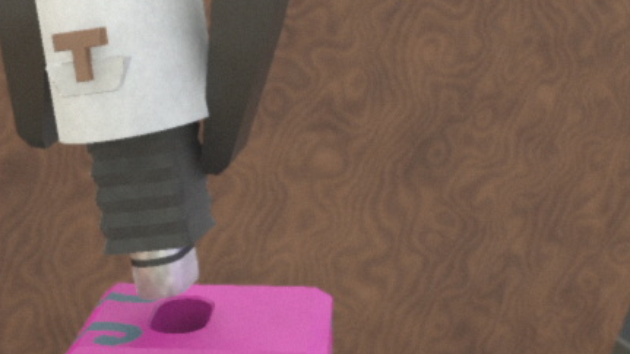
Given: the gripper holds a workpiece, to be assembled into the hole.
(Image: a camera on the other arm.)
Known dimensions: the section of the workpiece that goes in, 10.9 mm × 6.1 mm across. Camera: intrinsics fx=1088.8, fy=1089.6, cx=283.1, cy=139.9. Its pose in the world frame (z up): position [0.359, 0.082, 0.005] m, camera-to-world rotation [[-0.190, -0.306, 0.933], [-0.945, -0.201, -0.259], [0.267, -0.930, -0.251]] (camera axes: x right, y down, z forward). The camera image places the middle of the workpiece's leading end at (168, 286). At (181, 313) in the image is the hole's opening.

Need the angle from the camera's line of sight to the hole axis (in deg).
68
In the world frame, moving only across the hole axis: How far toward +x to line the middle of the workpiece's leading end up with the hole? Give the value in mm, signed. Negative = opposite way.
-0.6
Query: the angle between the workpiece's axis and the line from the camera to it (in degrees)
76
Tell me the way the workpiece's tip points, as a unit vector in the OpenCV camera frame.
[0.14, 0.98, 0.13]
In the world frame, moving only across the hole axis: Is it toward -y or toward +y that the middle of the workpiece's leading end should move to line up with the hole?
-y
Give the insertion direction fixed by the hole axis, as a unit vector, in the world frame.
[-0.09, -0.26, -0.96]
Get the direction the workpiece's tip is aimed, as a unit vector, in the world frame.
[-0.21, -0.36, -0.91]
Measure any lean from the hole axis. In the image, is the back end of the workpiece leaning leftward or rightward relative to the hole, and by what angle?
Leftward, 7°
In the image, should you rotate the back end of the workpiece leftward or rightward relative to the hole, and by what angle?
Rightward, 7°
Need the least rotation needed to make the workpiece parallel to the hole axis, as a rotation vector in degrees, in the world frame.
[6, -7, 1]
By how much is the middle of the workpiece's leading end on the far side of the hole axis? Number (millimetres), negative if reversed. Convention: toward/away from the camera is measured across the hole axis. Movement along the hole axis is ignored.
0.5
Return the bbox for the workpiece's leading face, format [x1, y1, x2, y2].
[138, 274, 197, 299]
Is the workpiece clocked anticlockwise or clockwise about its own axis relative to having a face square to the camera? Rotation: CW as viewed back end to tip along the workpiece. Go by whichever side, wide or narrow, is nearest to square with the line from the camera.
Clockwise
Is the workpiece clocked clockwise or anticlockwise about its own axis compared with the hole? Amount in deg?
7 deg clockwise
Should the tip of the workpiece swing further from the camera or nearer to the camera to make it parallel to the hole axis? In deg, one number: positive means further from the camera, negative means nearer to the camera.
7
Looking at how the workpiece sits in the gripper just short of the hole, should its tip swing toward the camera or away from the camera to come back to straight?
Its tip should swing 7° away from the camera.
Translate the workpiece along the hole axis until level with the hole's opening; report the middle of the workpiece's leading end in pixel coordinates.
(169, 312)
